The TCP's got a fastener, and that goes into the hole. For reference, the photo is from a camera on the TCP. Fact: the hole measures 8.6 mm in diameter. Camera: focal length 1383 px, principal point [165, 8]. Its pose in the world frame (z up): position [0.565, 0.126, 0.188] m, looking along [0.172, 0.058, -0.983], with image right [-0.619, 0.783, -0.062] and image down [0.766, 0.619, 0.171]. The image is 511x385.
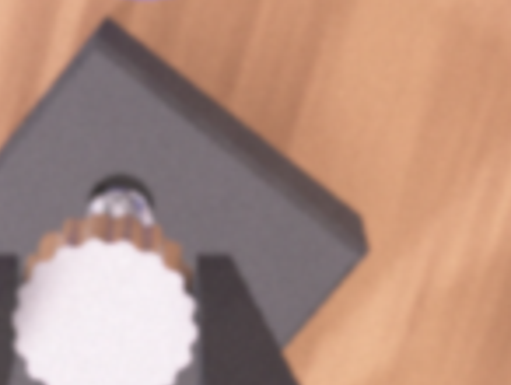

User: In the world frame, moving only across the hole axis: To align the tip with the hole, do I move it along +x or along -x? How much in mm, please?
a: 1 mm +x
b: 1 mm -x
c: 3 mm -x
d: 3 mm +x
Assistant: a
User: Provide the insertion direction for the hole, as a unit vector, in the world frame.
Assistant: [0.00, 0.00, -1.00]
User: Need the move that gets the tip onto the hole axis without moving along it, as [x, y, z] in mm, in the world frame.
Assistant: [1.3, 0.1, 0.0]
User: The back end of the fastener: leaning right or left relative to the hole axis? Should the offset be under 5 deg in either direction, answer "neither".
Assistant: neither
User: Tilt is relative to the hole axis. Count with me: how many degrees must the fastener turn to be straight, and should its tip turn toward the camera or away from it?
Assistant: 4 degrees, away from the camera.
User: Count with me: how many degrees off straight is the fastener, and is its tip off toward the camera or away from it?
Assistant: 4 degrees, toward the camera.
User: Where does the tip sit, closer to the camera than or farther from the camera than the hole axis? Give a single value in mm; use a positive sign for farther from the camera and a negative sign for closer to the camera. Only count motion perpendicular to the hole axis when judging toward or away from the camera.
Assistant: -1
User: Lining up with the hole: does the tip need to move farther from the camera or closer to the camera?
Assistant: farther
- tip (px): [120, 217]
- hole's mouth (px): [120, 205]
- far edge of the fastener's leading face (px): [111, 245]
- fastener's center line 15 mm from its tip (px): [112, 269]
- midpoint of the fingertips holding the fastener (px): [107, 292]
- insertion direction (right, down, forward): [0.06, -0.17, 0.98]
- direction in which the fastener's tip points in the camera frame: [0.03, -0.25, 0.97]
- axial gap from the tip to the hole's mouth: 8 mm
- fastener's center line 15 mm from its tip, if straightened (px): [107, 260]
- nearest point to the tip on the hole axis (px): [114, 226]
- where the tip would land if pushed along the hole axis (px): [126, 197]
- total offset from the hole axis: 1 mm
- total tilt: 5 deg
